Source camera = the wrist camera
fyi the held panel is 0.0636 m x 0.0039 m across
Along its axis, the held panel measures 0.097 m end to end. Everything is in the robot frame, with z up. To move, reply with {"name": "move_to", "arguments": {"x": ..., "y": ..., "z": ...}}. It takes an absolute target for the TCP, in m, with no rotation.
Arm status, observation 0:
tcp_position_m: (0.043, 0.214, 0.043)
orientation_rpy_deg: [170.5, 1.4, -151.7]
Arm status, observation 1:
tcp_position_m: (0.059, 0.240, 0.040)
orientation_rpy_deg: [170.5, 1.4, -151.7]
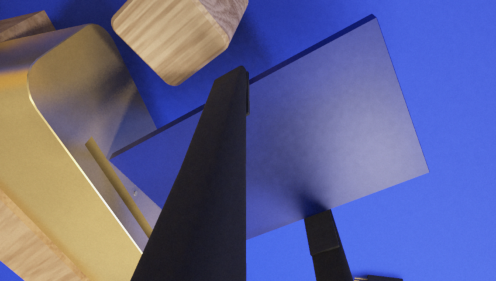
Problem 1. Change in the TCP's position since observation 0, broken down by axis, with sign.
(0.016, 0.026, -0.003)
